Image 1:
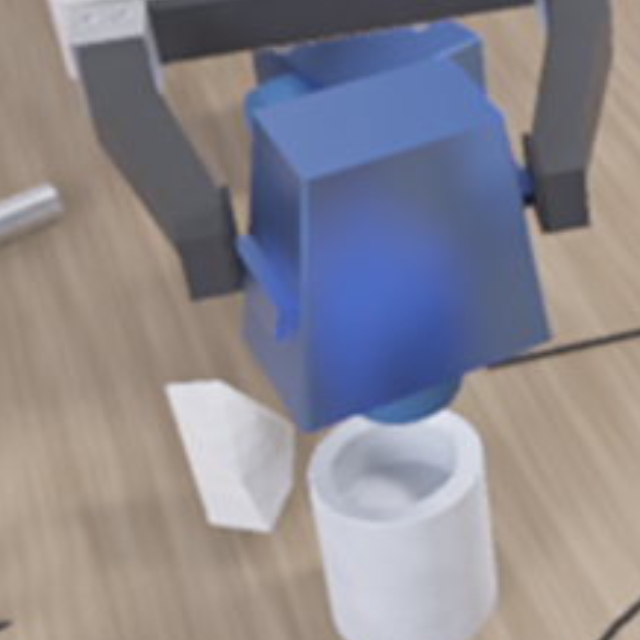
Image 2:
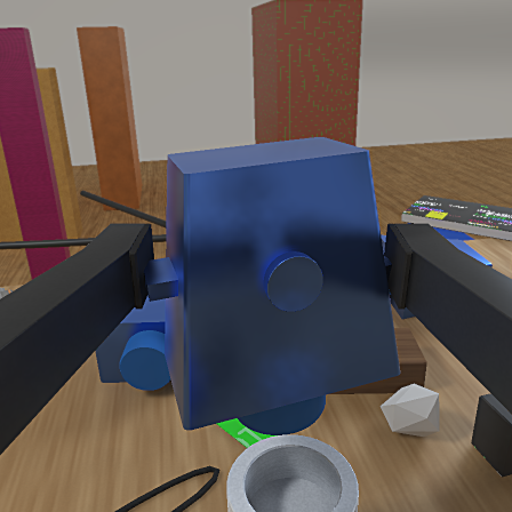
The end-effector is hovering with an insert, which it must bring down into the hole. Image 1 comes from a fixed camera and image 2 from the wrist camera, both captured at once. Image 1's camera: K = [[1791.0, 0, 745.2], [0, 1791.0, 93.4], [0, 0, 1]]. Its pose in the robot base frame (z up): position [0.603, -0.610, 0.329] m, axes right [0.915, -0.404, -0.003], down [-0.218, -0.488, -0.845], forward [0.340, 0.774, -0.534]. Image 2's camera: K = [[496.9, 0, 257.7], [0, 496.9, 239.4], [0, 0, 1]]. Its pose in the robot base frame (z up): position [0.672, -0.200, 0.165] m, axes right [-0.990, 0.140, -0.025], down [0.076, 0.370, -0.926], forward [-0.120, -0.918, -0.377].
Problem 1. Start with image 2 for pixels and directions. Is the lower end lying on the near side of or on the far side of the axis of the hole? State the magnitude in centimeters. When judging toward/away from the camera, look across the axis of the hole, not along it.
Far side, 0.4 cm
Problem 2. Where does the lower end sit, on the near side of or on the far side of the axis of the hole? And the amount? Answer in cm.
Far side, 0.4 cm
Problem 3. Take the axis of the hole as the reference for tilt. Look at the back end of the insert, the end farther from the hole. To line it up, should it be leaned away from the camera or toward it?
Toward it
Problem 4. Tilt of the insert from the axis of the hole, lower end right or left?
Right
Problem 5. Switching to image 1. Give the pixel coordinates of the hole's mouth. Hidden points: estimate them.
(395, 461)
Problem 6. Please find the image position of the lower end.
(401, 384)
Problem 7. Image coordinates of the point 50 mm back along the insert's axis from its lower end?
(386, 200)
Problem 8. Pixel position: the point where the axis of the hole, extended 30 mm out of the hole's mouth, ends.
(380, 359)
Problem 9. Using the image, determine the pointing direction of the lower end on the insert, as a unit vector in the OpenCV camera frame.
[-0.04, 0.83, 0.56]
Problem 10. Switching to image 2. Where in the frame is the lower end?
(278, 403)
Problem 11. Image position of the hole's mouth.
(292, 482)
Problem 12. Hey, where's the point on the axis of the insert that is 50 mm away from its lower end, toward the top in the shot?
(268, 236)
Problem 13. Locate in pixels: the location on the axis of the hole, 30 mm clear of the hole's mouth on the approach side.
(292, 399)
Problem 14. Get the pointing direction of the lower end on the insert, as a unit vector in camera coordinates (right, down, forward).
[0.06, 0.94, 0.34]
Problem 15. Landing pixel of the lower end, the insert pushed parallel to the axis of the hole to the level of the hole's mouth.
(279, 471)
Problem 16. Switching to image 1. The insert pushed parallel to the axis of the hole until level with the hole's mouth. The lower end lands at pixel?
(413, 470)
